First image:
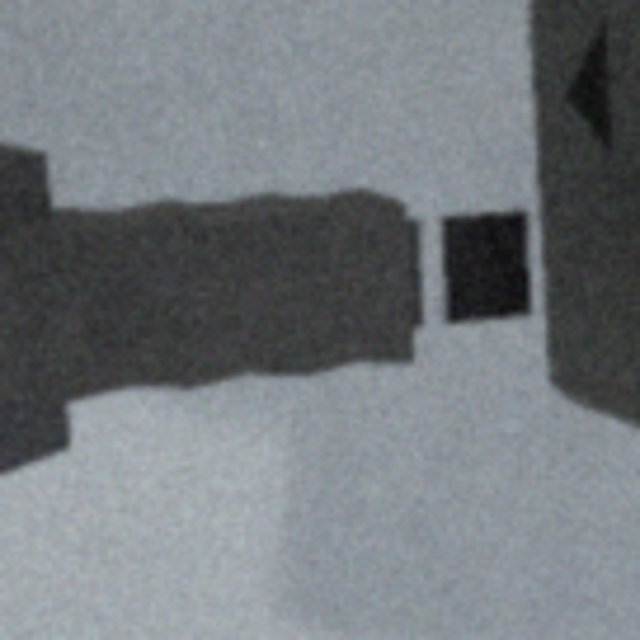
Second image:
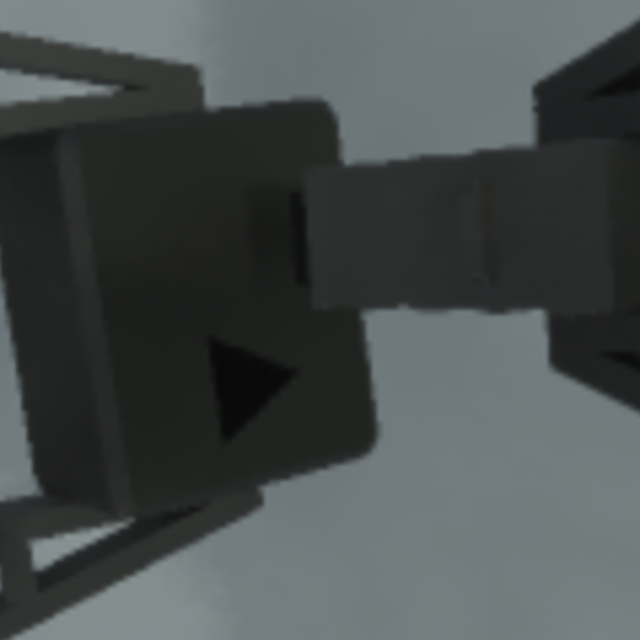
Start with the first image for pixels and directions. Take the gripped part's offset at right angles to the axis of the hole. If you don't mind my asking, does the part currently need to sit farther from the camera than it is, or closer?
closer
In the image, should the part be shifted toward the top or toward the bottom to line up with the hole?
Toward the top
